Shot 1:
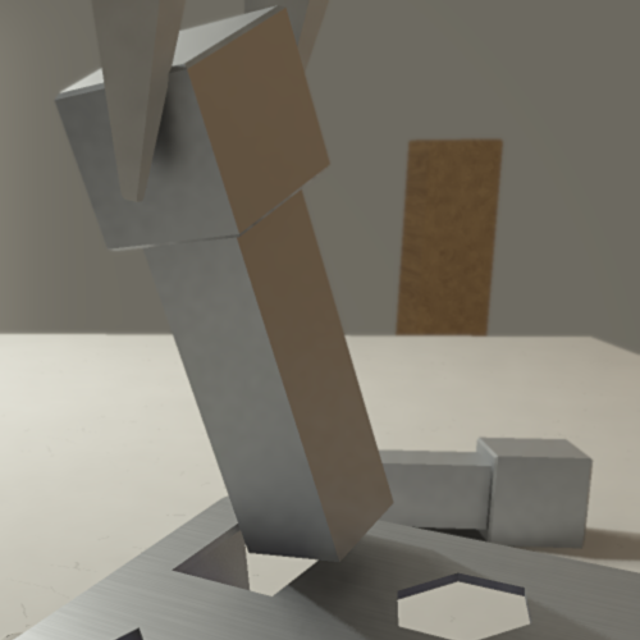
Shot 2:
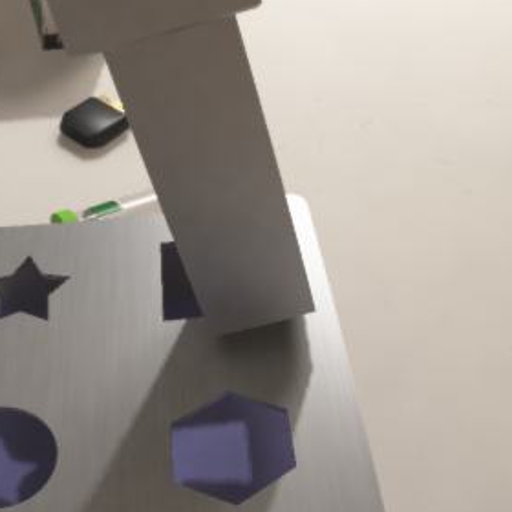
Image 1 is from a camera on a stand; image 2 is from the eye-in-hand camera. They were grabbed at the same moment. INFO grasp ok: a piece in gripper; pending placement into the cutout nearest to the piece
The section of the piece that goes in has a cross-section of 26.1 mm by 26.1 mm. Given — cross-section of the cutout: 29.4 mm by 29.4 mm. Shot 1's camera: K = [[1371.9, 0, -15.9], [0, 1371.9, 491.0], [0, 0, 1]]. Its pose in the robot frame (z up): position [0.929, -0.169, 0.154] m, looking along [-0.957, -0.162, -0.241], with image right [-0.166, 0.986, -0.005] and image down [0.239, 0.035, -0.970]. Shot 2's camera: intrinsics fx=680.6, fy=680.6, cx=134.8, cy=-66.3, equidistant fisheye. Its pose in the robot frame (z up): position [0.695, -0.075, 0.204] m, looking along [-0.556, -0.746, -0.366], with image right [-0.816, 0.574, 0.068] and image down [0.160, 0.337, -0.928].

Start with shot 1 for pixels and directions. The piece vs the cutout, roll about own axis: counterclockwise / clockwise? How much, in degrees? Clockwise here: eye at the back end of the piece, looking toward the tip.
0 degrees
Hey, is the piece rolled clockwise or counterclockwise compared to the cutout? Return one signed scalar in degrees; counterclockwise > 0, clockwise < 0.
0
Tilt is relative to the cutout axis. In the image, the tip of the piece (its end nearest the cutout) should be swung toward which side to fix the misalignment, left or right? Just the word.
left
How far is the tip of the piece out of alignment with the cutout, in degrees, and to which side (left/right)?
11 degrees, right
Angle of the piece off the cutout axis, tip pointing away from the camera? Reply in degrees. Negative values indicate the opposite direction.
+2
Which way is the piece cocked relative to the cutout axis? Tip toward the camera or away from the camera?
away
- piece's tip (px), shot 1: [320, 528]
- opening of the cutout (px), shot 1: [254, 557]
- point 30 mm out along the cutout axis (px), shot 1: [243, 445]
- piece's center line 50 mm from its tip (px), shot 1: [262, 345]
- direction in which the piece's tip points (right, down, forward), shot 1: [0.36, 0.85, 0.38]
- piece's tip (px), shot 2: [258, 289]
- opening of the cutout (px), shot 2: [214, 274]
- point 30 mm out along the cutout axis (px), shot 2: [202, 199]
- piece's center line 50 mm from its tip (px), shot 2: [209, 137]
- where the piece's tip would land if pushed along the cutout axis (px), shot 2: [259, 302]
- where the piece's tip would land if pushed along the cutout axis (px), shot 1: [322, 548]
